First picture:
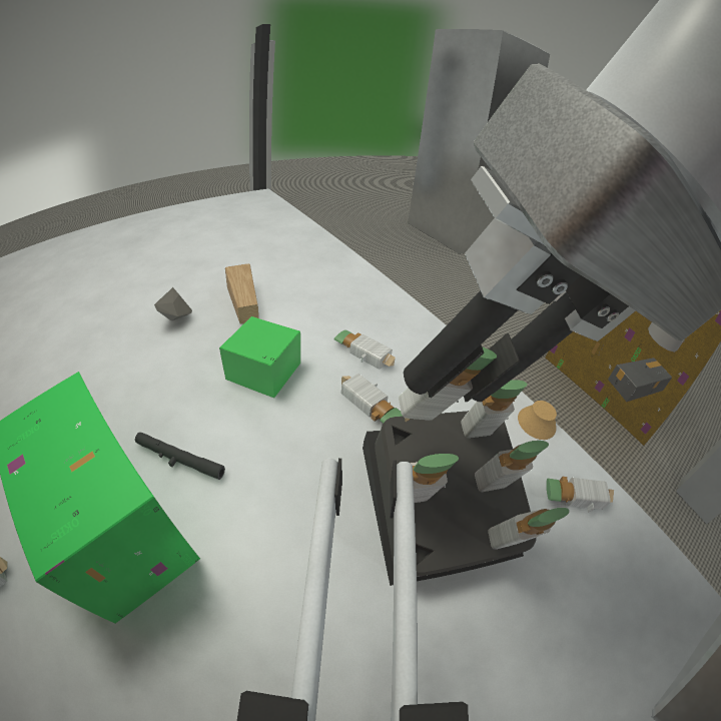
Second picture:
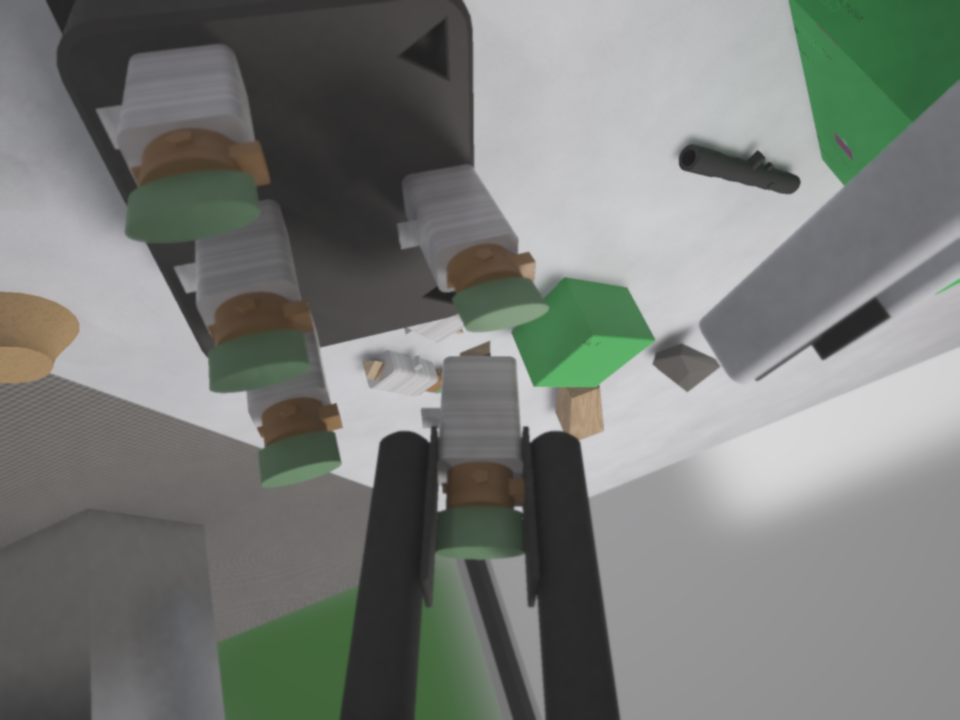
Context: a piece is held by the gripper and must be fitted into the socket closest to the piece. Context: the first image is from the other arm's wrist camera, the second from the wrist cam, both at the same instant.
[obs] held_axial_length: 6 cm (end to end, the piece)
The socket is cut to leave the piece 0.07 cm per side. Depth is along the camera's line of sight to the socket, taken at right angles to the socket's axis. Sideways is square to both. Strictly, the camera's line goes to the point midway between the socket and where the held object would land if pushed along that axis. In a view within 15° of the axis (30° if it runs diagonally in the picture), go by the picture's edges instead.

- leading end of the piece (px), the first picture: (408, 414)
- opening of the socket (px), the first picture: (399, 434)
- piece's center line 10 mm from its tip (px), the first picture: (418, 405)
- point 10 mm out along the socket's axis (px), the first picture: (403, 427)
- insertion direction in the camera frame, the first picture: [-0.12, 0.57, 0.81]
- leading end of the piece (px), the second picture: (479, 352)
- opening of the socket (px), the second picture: (445, 291)
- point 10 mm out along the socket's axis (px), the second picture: (455, 312)
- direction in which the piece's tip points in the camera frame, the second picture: [0.00, -0.73, 0.69]
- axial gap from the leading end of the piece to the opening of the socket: 29 mm
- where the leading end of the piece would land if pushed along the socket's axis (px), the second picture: (450, 289)
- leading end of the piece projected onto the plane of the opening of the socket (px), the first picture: (397, 435)
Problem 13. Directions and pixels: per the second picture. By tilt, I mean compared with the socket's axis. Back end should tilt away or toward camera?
away
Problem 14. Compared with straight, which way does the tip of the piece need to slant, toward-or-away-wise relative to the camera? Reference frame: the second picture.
Toward the camera
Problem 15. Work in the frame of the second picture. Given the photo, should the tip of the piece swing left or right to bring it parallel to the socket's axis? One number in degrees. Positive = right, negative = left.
-18
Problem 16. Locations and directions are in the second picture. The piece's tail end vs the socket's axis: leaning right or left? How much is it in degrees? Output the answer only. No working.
18° left
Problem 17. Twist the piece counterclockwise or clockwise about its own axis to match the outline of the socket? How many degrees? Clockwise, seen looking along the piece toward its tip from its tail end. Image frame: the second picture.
0°
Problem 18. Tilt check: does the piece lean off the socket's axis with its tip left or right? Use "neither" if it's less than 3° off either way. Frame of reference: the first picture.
left
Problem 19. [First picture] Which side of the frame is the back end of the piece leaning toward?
Right
